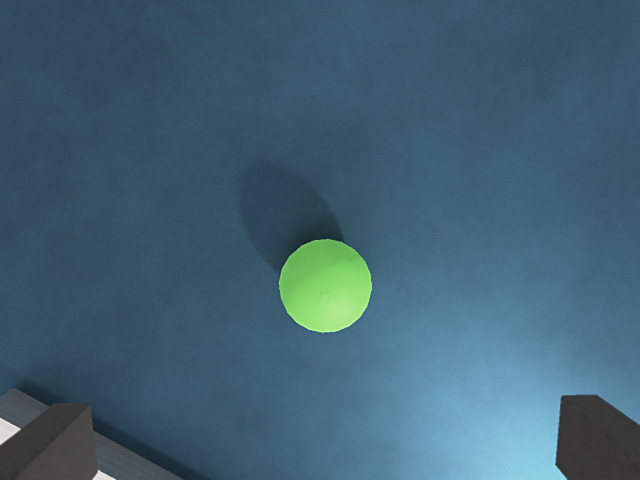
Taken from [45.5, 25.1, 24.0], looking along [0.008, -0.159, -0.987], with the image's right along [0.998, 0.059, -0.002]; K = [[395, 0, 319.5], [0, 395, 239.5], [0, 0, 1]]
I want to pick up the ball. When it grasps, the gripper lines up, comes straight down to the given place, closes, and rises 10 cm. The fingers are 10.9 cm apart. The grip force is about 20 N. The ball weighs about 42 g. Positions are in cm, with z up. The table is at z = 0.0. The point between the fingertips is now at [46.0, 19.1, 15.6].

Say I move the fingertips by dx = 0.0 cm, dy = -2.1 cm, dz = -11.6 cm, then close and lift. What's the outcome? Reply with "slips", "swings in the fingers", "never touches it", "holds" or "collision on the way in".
slips
